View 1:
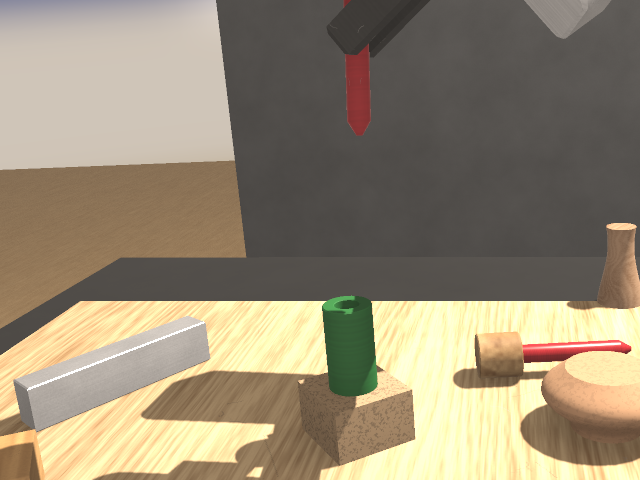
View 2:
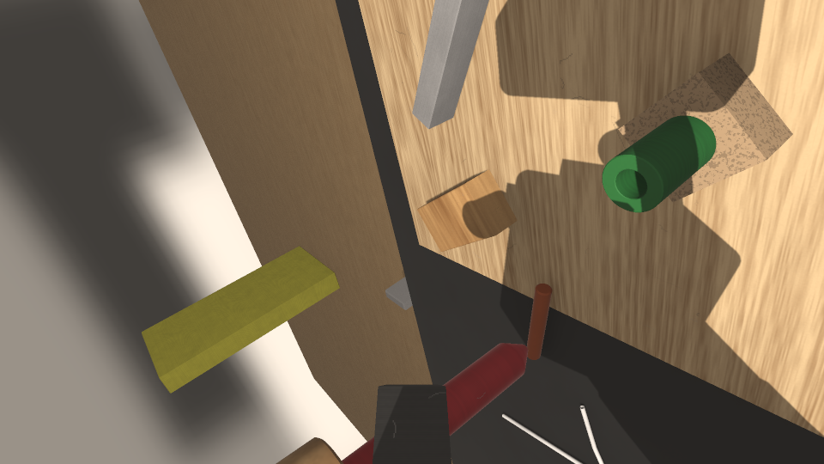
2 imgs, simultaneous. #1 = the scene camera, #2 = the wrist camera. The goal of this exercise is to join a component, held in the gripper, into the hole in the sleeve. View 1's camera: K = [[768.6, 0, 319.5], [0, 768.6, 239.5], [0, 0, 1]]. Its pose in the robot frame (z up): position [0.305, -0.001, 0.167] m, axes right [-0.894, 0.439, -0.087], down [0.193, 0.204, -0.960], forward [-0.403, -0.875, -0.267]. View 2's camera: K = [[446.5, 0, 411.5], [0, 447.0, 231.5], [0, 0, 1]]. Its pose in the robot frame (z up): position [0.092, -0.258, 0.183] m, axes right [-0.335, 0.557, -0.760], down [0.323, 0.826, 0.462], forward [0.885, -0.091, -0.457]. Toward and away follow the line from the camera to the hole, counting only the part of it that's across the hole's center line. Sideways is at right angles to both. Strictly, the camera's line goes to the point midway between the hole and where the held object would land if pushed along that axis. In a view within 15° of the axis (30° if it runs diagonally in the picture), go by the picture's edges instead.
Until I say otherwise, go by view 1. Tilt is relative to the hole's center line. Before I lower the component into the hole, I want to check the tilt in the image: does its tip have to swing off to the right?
Yes

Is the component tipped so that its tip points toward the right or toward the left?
Its tip points toward the left.

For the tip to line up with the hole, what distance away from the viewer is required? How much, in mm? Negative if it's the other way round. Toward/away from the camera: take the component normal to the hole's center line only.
11

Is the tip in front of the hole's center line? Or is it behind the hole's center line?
In front

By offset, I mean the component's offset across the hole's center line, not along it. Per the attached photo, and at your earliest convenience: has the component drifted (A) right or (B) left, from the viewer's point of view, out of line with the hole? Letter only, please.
A

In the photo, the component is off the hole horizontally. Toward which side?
The right side

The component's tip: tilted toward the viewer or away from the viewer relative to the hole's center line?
Toward

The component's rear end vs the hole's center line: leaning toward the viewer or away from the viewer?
Away
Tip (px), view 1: [359, 135]
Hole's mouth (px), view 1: [346, 304]
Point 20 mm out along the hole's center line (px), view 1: [342, 253]
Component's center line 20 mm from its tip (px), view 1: [357, 75]
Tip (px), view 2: [524, 348]
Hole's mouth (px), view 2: [630, 184]
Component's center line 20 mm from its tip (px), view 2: [460, 398]
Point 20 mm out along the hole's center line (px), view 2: [591, 214]
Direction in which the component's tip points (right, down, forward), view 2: [0.77, -0.36, 0.53]
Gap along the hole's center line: 64 mm
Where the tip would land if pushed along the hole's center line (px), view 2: [667, 219]
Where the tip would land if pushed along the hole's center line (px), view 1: [372, 312]
